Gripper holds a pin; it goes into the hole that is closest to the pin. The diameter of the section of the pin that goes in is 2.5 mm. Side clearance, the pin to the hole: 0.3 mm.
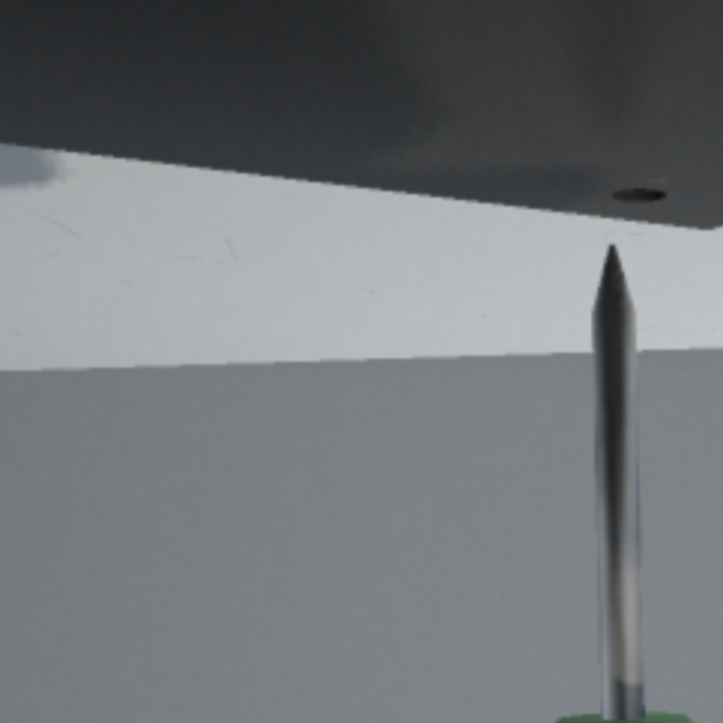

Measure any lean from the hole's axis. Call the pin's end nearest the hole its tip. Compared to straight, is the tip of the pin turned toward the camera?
No
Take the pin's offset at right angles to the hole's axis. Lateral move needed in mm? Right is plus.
1.5 mm
